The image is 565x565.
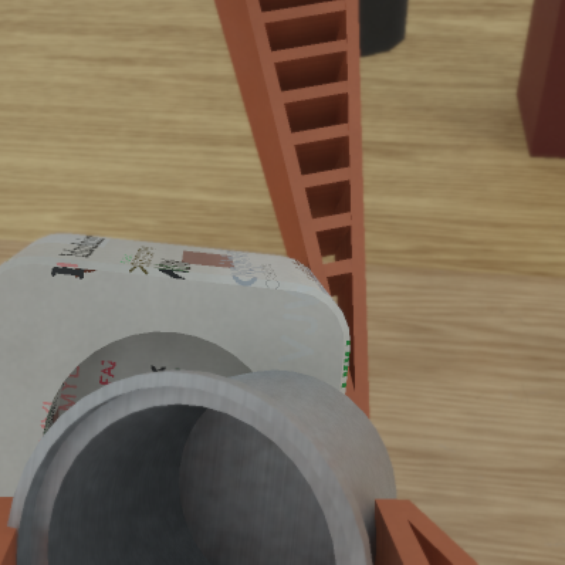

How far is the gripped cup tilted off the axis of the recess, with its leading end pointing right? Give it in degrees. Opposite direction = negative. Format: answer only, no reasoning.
+19
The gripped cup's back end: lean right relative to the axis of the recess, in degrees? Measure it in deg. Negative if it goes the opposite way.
-19
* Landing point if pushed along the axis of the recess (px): (274, 459)
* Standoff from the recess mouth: 8 mm
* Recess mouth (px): (162, 451)
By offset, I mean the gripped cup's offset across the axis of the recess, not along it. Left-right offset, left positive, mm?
-12 mm
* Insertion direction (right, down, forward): [0.02, -0.03, 1.00]
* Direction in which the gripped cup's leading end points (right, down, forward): [0.35, 0.13, 0.93]
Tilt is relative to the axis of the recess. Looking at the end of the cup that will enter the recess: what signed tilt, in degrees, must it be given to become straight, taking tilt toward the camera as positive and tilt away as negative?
10°
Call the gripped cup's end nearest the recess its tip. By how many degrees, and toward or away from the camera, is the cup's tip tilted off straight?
10 degrees, away from the camera.
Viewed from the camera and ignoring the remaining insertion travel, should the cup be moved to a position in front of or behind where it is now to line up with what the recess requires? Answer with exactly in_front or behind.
in_front
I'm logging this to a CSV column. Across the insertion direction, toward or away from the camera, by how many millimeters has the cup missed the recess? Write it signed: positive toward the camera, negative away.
-1
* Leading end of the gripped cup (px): (280, 487)
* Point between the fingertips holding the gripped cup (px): (201, 537)
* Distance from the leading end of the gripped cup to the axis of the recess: 12 mm
